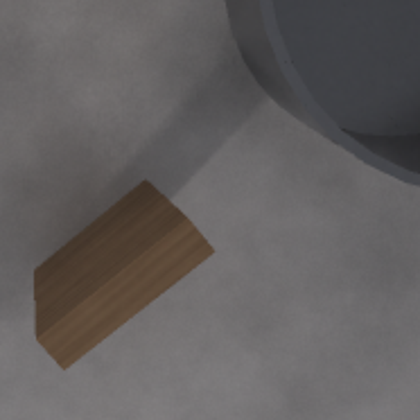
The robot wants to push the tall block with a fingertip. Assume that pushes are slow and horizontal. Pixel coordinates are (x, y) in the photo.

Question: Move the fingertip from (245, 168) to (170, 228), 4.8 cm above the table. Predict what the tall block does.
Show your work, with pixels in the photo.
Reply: In the photo, it goes mostly left.
The center of mass is at (110, 262). Projected to the push's height, it's at (114, 273).
The push's line passes through the center of mass.
Pushing left, through the center of mass, slides it with almost no turn.
Answer: It slides along with almost no turn.
